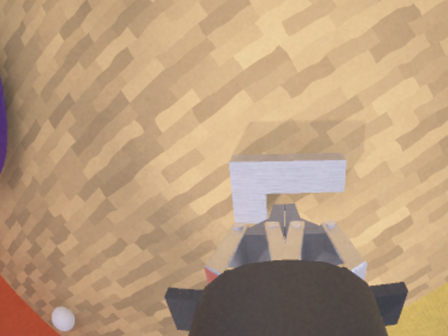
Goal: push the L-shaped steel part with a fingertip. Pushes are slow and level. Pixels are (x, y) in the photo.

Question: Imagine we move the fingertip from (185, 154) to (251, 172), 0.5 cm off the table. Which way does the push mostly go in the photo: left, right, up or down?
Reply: right

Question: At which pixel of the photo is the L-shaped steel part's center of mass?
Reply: (278, 180)

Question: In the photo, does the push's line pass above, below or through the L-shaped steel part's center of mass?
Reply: Through it

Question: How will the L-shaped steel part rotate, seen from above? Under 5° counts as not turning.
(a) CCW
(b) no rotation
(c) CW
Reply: b
